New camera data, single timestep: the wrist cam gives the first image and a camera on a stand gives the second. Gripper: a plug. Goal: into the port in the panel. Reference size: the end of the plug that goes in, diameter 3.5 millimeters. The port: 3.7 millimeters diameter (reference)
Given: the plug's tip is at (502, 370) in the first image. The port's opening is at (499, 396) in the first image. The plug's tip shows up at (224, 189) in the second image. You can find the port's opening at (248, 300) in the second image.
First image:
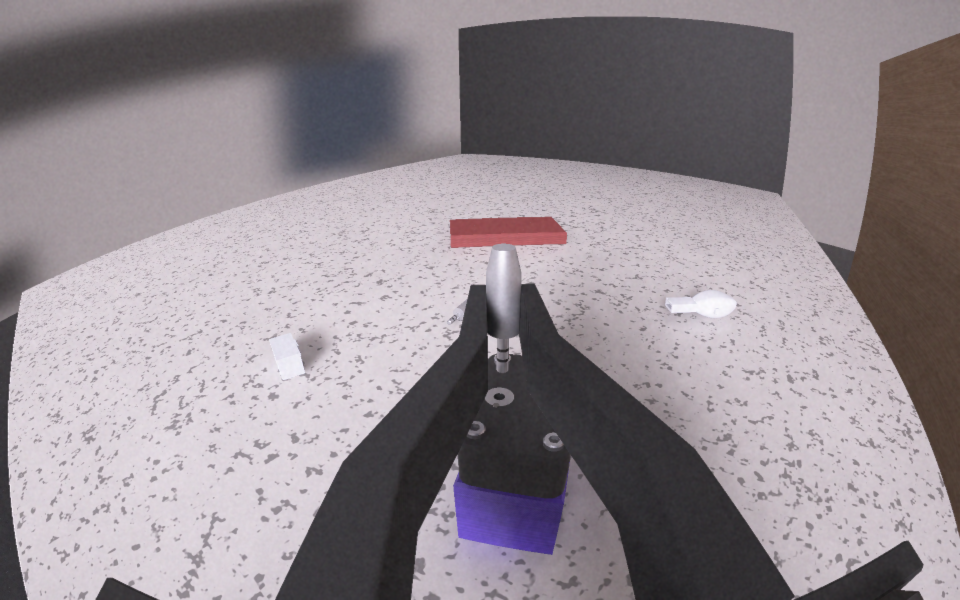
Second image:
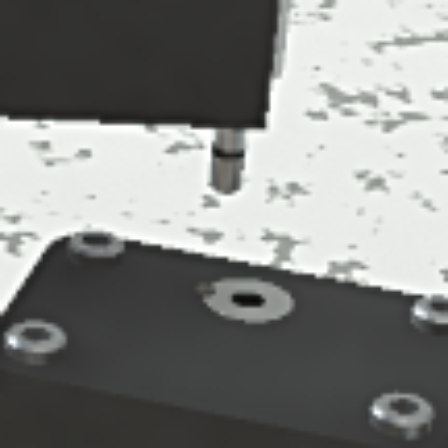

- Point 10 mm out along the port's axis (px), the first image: (499, 371)
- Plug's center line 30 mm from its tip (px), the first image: (503, 277)
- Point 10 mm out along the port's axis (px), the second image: (257, 215)
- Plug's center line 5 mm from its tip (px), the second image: (229, 146)
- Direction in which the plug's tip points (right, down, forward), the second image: [-0.08, 0.91, 0.41]
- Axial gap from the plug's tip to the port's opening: 13.0 mm
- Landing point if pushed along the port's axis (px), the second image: (213, 300)
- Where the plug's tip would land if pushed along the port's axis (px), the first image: (501, 404)
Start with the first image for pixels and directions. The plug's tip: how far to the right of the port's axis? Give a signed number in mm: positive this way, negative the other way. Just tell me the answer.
0.9
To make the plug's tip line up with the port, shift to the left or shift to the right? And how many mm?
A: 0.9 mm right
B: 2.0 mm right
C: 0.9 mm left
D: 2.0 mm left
C
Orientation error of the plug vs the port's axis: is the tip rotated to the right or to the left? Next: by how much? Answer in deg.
0°
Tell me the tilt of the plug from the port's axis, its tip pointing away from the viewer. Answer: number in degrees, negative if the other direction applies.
0
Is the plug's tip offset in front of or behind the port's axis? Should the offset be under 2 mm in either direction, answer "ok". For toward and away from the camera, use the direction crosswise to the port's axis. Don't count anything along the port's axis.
In front
